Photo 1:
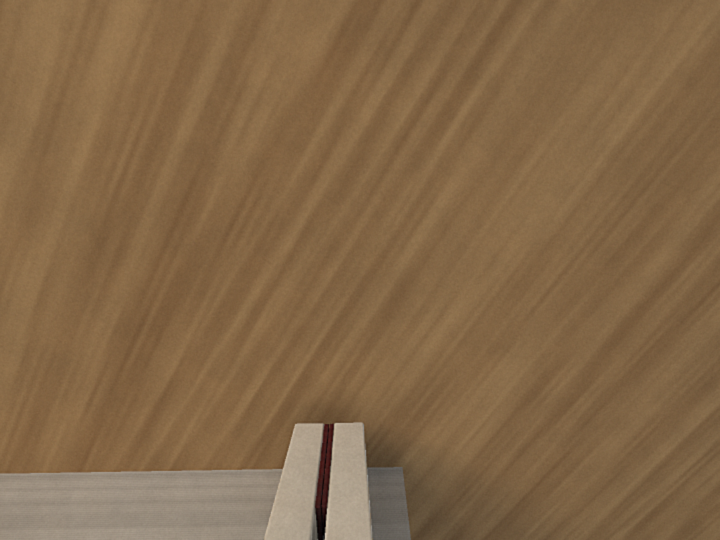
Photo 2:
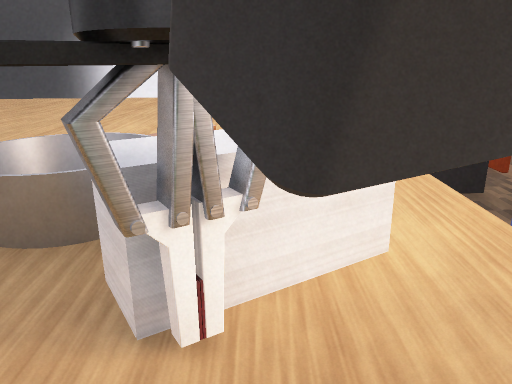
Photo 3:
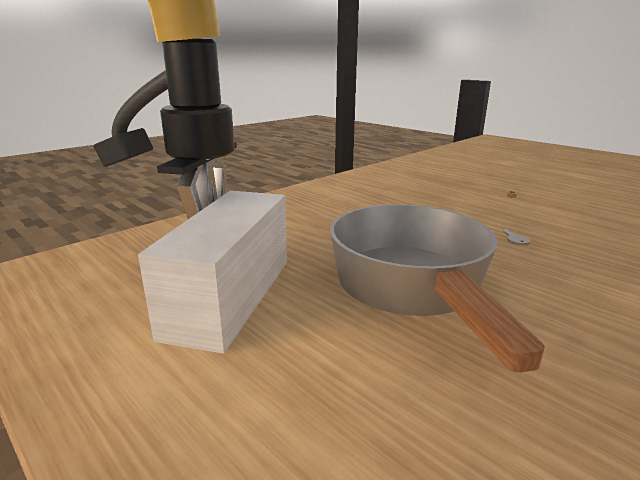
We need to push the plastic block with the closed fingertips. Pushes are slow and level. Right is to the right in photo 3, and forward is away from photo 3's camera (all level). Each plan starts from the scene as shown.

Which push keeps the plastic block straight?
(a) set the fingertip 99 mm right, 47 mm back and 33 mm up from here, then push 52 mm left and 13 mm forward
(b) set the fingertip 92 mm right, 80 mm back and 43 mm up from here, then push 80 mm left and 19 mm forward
(b)

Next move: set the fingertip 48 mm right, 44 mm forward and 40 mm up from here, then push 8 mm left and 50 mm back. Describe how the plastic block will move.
It slides along with almost no turn.

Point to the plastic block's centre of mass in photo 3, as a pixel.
[227, 259]
